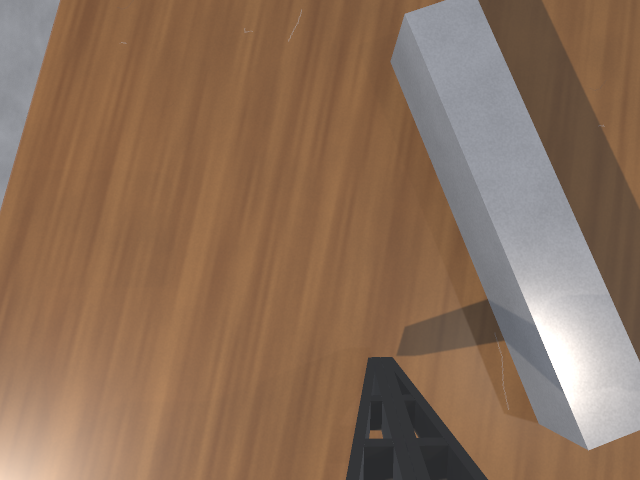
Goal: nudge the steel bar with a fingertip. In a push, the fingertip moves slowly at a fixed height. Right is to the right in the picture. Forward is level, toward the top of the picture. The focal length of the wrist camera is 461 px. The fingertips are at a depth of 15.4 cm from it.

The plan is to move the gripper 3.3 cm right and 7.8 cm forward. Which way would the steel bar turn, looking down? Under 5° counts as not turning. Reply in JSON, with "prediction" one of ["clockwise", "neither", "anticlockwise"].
{"prediction": "clockwise"}

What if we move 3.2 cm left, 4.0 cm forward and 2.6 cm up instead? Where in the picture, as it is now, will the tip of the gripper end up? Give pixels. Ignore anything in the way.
(278, 239)

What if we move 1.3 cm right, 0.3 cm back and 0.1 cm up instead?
(420, 378)

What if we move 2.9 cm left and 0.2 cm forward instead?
(293, 361)

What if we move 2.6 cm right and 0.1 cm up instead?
(458, 369)
